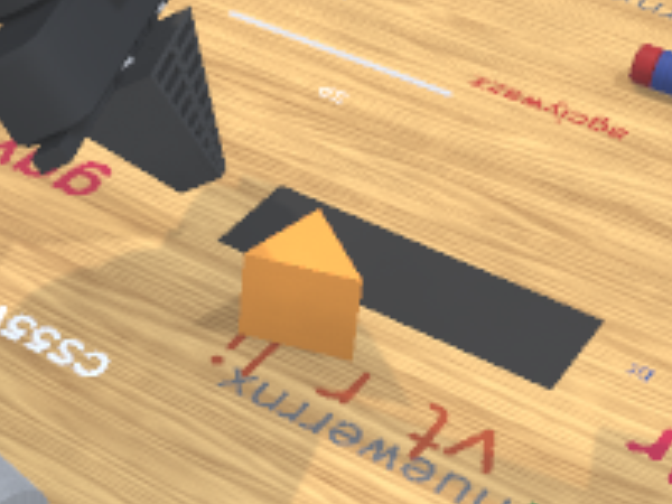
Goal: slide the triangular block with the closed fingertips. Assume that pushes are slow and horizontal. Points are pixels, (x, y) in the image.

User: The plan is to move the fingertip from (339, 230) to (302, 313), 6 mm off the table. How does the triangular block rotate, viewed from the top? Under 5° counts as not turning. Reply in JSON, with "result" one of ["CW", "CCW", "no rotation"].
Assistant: {"result": "CCW"}
